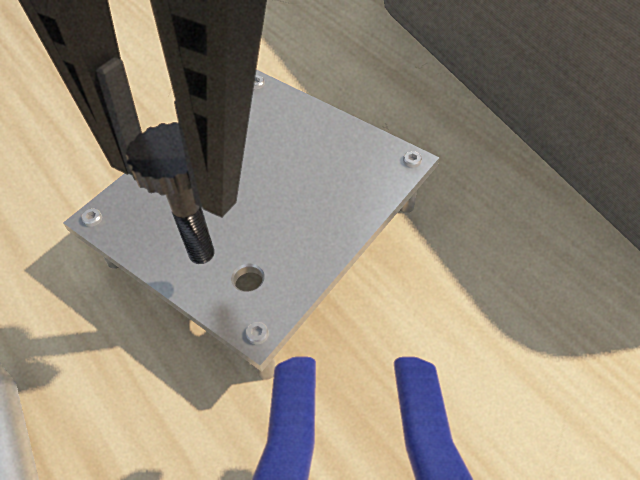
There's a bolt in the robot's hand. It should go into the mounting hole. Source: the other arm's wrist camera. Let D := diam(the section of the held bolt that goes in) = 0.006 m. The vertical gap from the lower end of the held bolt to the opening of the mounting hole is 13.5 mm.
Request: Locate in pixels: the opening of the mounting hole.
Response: (247, 277)

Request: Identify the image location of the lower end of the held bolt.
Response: (201, 253)

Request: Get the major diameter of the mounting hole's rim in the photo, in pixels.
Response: 30 px

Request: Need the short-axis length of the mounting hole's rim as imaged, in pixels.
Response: 24 px

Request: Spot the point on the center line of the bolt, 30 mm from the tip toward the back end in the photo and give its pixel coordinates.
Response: (170, 160)

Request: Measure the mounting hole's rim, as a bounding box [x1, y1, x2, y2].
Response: [233, 265, 262, 290]

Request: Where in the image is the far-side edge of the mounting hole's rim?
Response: (244, 266)

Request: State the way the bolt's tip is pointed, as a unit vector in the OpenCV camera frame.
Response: [0.03, 0.59, 0.81]

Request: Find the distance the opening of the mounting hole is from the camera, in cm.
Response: 14.7 cm

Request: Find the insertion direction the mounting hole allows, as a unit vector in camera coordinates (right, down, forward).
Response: [0.03, 0.59, 0.81]

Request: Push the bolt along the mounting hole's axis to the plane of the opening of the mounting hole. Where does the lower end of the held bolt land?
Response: (212, 285)
